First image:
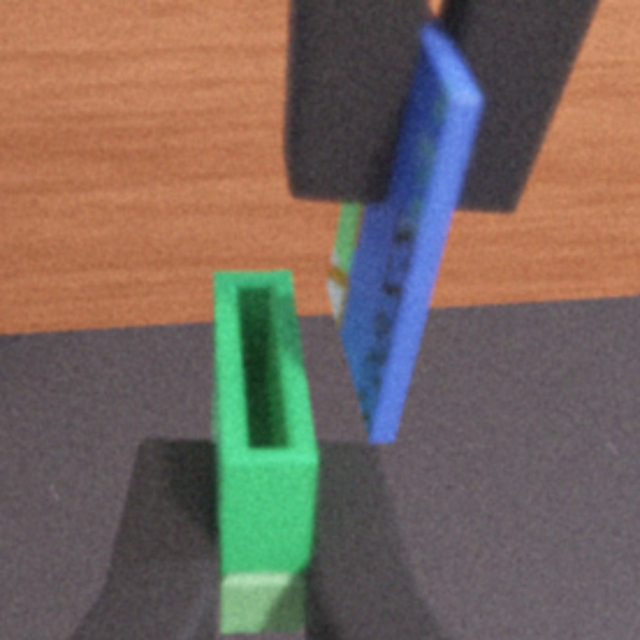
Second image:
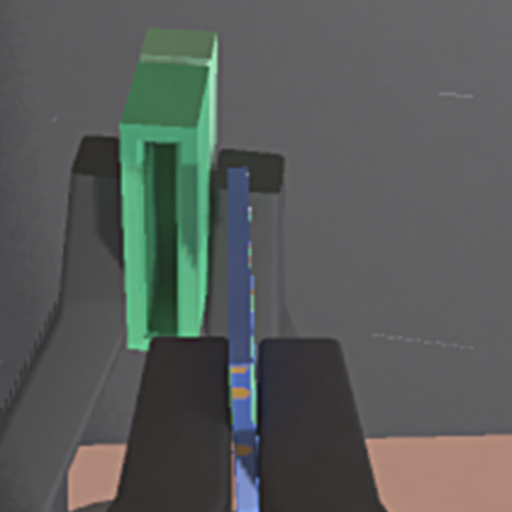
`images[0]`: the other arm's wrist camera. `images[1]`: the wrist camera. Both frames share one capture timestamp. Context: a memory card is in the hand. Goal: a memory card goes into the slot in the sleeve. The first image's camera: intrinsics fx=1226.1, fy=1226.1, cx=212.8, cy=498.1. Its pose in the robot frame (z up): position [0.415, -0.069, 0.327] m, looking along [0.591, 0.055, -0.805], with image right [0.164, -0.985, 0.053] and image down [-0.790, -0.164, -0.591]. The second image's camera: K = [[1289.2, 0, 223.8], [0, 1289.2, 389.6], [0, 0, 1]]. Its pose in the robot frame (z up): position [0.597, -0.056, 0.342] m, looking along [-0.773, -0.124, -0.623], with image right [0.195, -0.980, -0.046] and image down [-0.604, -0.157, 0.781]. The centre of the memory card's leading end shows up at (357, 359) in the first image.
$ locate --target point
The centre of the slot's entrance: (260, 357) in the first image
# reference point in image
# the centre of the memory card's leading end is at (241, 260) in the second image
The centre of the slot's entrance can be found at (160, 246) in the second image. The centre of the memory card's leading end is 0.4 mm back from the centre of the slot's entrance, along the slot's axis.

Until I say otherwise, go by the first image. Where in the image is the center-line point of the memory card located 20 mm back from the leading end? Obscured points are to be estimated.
(398, 167)

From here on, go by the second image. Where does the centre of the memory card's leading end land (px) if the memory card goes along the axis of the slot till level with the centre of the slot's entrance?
(241, 258)

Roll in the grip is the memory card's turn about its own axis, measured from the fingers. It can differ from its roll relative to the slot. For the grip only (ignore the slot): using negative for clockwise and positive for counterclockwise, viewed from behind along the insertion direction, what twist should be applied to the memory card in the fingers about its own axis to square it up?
-4°

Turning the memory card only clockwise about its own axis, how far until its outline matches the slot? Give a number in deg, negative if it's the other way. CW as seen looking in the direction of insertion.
4

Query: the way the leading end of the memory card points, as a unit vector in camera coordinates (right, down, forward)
[0.00, -0.66, 0.75]

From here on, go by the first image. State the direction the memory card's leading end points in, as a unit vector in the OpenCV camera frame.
[-0.09, 0.72, 0.69]

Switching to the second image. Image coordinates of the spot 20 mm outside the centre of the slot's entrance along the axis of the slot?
(135, 361)

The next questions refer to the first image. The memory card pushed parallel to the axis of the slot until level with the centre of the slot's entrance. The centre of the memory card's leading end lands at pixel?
(356, 362)

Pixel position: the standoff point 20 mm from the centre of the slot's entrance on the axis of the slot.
(268, 165)

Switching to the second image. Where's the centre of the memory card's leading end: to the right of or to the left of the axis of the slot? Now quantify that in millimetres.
9 mm right

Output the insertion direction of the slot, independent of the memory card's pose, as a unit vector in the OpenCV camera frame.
[0.09, -0.65, 0.75]

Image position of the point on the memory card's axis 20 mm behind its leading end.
(243, 379)

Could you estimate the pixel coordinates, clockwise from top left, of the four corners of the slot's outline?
(141, 143), (176, 145), (177, 337), (146, 335)
